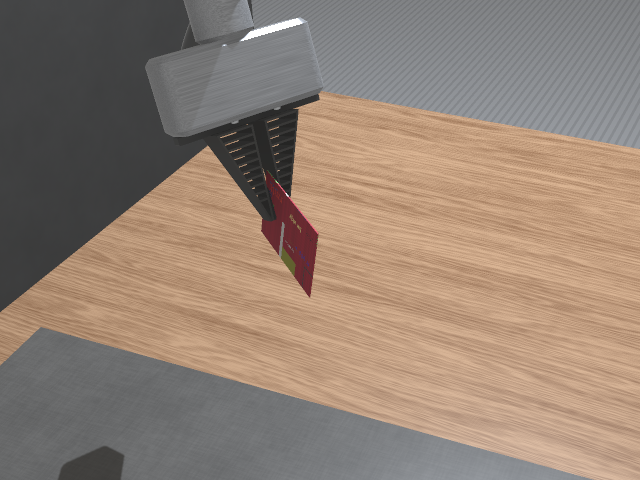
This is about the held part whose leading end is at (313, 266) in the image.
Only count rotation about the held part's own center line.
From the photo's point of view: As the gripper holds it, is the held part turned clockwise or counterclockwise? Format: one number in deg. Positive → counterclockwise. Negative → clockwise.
-7.9

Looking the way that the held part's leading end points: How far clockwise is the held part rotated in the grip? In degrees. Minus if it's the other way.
-7.9

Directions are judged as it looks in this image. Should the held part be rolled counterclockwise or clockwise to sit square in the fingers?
counterclockwise

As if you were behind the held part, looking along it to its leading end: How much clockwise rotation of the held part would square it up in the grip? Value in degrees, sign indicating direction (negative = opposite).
7.9
